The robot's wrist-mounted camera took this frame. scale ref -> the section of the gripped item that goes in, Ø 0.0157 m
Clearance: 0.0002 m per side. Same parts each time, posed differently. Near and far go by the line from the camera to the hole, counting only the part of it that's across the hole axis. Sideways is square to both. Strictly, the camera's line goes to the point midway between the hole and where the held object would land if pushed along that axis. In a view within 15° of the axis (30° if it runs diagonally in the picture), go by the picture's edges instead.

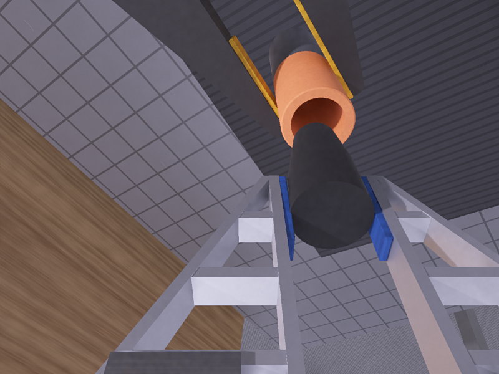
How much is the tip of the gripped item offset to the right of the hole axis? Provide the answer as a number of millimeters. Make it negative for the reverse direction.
-2.5

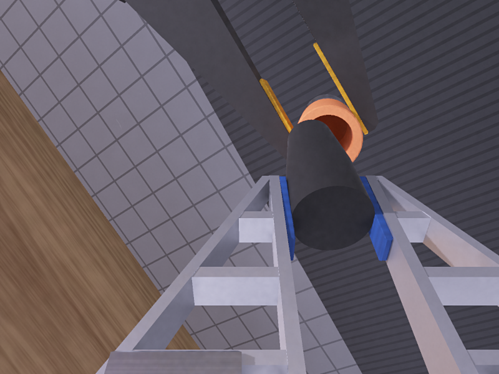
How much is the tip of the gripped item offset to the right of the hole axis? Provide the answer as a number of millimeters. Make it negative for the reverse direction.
-5.2
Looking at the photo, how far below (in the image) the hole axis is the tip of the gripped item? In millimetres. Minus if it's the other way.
-3.4
